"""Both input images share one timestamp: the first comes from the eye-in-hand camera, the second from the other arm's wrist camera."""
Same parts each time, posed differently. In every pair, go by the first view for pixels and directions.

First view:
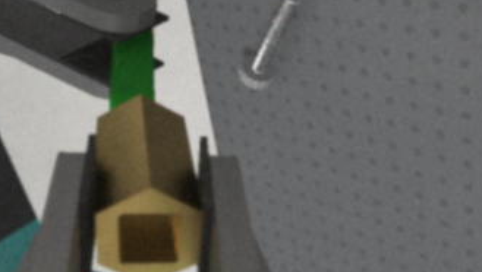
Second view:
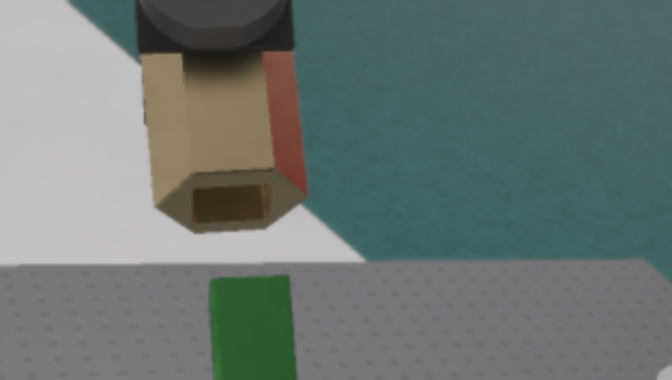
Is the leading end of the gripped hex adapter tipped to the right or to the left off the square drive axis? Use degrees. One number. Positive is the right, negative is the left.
-3

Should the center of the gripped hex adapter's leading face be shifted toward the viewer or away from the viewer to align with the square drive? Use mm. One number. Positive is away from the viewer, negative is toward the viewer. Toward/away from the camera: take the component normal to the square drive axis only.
1.2

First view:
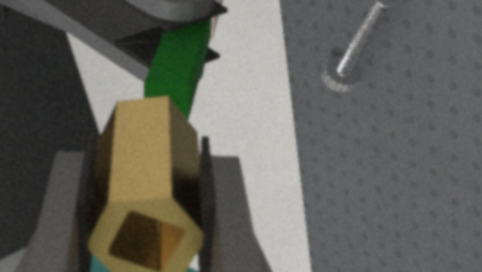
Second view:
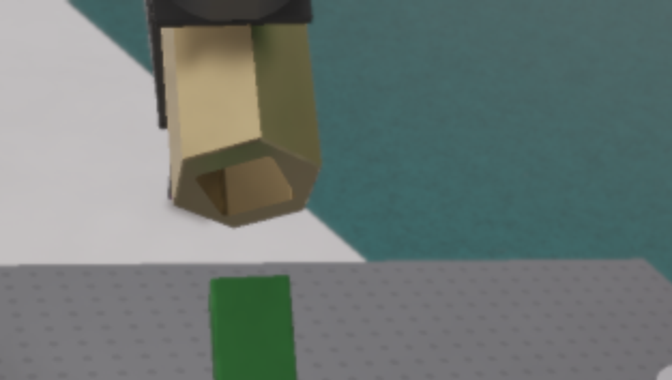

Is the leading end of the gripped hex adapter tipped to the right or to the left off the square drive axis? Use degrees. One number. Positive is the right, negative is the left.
-9

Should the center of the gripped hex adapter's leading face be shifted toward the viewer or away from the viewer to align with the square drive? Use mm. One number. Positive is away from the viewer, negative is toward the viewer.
-0.9

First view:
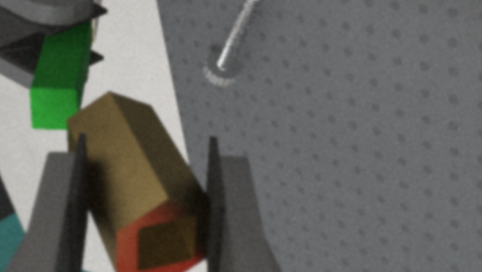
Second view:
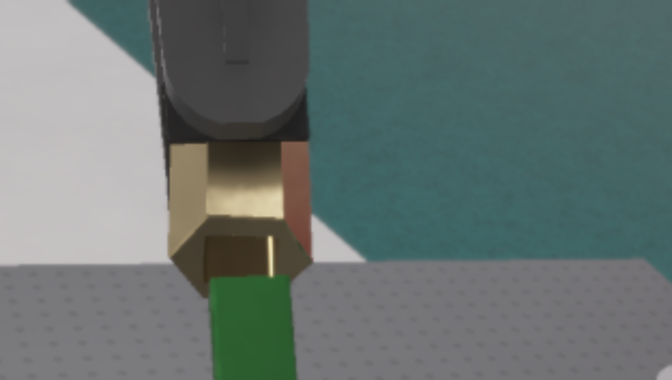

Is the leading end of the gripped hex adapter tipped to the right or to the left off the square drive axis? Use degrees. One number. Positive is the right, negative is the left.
-20
